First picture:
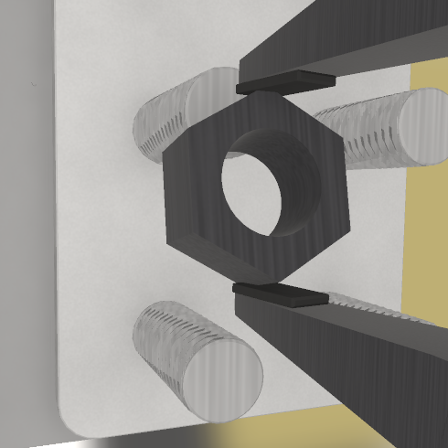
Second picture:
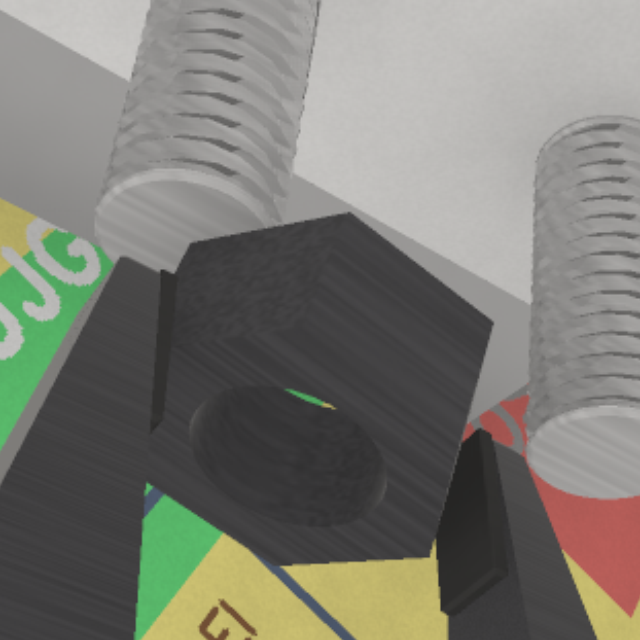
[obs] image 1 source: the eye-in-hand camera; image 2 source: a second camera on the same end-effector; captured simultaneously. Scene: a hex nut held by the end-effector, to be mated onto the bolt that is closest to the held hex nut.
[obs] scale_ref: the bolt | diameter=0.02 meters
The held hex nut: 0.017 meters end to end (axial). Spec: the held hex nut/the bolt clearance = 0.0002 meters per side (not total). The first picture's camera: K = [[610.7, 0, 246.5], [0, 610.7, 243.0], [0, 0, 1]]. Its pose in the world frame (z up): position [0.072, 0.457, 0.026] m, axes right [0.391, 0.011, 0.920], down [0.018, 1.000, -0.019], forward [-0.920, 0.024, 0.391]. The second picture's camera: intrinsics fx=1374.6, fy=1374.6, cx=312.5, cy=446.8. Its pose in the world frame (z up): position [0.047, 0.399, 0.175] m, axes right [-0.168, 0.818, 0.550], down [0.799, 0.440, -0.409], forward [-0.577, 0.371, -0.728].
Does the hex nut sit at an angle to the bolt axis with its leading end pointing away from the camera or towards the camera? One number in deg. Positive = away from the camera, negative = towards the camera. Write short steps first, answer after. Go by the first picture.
If it were straight, the hex nut would be seen about 22° from end-on
It's seen about 25° from end-on
Its back end leans 25 - 22 = 3° away from the camera, so its leading end points towards the camera
Final answer: -3
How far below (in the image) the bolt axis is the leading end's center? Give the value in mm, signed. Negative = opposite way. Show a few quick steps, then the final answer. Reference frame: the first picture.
Leading end at x=237, y=199, bolt at x=229, y=112
Gap along the axis ≈ 3.9 mm
Pushed straight on, it lands at x=231, y=198
Its miss has a component of 86.1 px down in the image
Scale that way ≈ 4.72 px/mm
Offset = 86.1 / 4.72 = 18.2 mm
Final answer: +18.2
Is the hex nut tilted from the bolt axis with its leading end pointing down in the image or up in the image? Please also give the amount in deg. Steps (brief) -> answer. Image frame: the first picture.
Leading end at x=237, y=199
10 mm back along its center line: x=257, y=189
If it were straight, that would be at x=257, y=200
The difference has a component of 10.4 px up in the image
At about 5.13 px/mm, that's 10.4 / 5.13 = 2.0 mm
Its back end leans asin(2.0 / 10) = 12° that way, so its leading end points down in the image
Final answer: Down, 12°
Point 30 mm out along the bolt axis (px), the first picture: x=294, y=92
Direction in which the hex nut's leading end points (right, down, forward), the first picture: [-0.40, 0.12, 0.91]
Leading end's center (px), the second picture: x=332, y=343
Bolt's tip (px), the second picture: x=185, y=243
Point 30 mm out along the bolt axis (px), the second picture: x=132, y=489
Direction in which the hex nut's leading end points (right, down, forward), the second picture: [0.27, -0.73, 0.63]
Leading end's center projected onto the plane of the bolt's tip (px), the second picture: x=335, y=314
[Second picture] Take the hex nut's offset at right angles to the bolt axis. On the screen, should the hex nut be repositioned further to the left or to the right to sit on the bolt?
It should be repositioned further to the left.
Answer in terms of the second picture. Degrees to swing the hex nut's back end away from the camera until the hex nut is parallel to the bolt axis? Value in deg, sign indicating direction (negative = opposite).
+6
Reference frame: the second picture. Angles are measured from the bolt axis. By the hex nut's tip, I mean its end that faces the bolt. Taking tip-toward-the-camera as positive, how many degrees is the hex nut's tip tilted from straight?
-6 degrees
